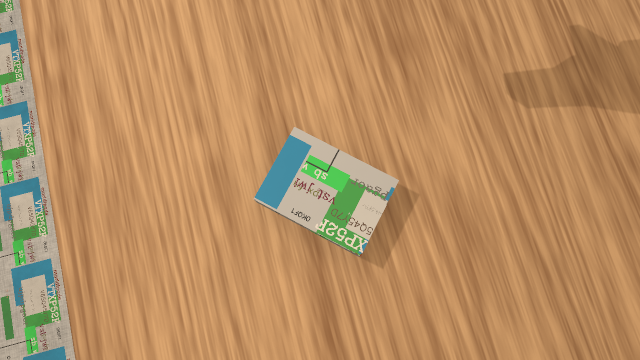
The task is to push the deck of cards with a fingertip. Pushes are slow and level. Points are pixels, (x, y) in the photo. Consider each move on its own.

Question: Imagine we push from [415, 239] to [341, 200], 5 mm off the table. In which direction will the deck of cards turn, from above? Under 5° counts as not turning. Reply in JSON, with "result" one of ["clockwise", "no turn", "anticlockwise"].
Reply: {"result": "no turn"}

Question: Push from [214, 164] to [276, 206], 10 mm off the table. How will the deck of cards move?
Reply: It slides, and turns counterclockwise by about 15° (seen from above).

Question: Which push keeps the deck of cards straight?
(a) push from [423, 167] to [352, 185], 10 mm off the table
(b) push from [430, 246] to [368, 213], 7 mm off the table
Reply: (b)

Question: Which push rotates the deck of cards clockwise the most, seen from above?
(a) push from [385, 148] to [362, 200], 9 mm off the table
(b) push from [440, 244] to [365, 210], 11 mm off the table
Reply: (a)
